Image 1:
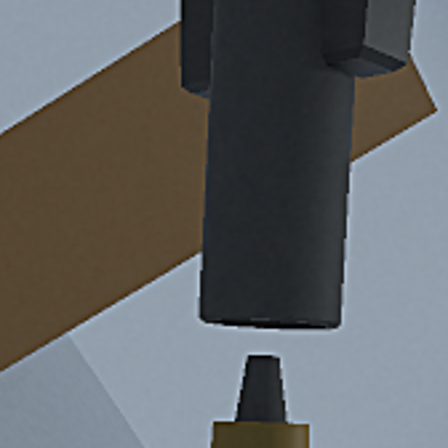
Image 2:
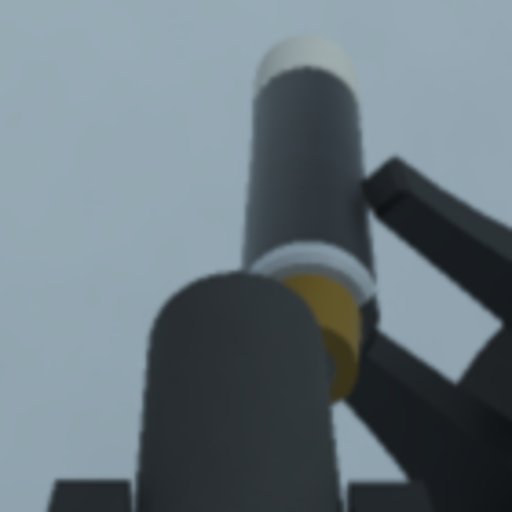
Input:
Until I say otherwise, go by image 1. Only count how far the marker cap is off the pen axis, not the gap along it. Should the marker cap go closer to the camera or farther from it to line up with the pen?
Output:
Closer
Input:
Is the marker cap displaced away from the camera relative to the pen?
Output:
Yes
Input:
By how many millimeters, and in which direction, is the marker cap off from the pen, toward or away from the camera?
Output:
8 mm away from the camera
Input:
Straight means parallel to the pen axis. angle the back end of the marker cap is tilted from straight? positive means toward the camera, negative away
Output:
+2.7°
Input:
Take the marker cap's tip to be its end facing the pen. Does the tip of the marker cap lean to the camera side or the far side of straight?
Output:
It leans to the far side, by 2.7°.
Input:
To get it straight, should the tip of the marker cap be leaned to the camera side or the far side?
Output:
Lean it 2.7° to the camera side.
